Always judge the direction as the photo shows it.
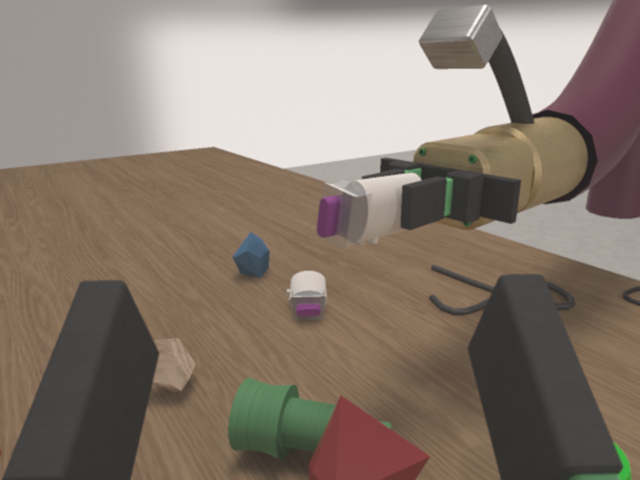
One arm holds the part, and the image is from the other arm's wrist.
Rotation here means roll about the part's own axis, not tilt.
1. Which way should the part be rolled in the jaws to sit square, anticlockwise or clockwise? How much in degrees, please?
Anticlockwise, 7.4°
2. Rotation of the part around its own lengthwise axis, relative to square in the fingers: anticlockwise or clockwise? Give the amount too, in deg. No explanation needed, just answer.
Clockwise, 7.4°
